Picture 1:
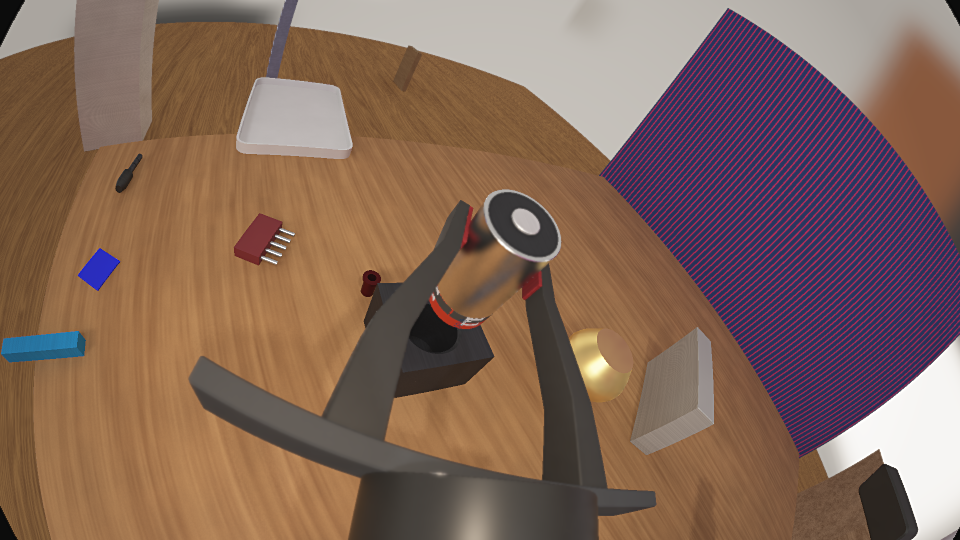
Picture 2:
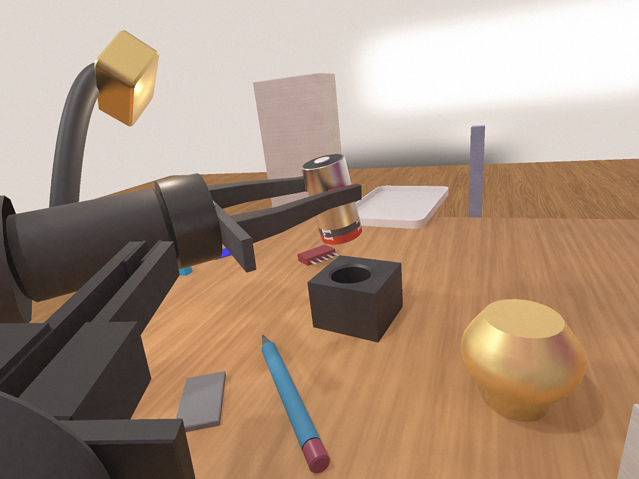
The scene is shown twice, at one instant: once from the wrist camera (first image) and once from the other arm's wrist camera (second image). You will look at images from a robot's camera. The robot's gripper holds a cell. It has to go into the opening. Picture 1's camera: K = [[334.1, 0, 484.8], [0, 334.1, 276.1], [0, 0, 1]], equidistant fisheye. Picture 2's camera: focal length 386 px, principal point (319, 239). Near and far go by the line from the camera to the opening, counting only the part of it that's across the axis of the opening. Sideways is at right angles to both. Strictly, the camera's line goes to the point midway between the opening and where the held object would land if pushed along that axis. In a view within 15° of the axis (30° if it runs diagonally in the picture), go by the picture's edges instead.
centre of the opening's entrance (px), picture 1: (432, 325)
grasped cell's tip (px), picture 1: (460, 298)
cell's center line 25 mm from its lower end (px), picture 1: (481, 272)
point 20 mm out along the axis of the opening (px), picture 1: (445, 306)
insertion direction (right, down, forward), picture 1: [-0.46, 0.62, 0.63]
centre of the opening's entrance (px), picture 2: (350, 273)
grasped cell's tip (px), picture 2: (341, 234)
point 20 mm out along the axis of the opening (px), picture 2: (348, 251)
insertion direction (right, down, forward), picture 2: [0.11, 0.93, 0.34]
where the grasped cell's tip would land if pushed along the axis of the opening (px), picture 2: (345, 276)
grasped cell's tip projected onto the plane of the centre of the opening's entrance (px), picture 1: (434, 335)
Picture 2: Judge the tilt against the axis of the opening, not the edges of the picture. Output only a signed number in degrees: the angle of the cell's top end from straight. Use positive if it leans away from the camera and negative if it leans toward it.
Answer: -5.2
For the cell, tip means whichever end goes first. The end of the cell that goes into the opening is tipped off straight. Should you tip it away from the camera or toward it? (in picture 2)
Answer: toward
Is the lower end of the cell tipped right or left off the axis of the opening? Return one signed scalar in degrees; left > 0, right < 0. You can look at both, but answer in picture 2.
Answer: -8.6
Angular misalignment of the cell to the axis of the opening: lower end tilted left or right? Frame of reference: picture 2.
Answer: right
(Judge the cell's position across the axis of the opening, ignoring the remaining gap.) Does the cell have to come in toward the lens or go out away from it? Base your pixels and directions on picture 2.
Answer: out
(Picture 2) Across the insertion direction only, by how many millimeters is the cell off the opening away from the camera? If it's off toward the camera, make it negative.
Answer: -5 mm
